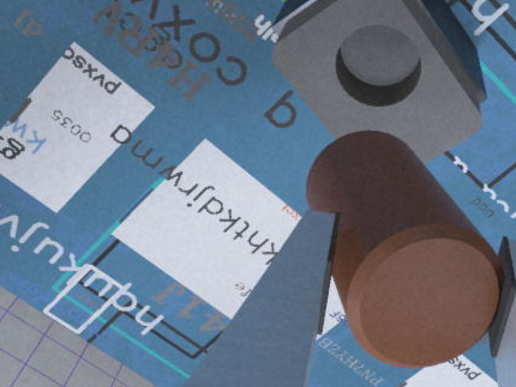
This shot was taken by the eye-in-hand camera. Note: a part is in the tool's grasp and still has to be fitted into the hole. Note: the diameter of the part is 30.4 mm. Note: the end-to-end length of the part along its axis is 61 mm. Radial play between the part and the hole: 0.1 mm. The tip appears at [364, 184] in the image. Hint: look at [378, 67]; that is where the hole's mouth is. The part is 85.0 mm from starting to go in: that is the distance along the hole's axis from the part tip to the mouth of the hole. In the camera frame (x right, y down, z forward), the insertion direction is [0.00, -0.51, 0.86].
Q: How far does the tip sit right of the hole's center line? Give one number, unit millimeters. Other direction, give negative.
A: 0.0
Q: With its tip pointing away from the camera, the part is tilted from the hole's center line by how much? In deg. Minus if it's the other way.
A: 10.1
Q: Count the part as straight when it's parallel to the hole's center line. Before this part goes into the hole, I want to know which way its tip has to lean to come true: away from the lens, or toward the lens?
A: Toward the lens
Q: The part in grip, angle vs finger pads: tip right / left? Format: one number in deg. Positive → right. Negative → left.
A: -13.5
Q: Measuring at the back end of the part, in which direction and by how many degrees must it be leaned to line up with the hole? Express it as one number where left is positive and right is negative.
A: +13.8°
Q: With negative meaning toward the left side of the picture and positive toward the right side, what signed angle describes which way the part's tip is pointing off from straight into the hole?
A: -13.8°
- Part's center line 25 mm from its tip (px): [386, 224]
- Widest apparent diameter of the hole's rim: 86 px
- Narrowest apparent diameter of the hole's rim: 81 px
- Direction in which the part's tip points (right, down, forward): [-0.26, -0.37, 0.89]
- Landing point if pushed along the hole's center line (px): [378, 66]
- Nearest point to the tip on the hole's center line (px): [364, 185]
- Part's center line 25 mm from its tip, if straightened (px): [357, 239]
